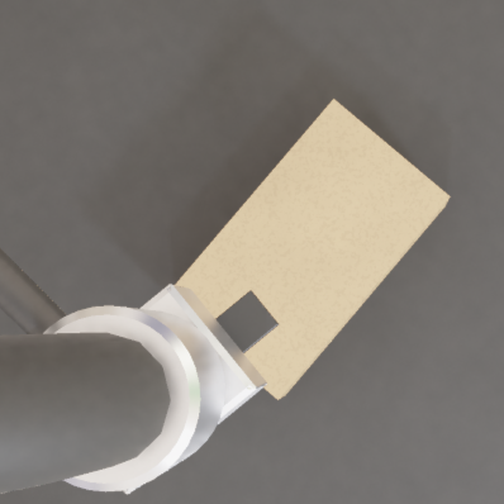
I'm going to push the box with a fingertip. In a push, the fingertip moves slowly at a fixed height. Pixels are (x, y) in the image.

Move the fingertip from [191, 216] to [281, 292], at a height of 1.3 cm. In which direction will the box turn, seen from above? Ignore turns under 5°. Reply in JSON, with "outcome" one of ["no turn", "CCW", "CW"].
{"outcome": "CCW"}
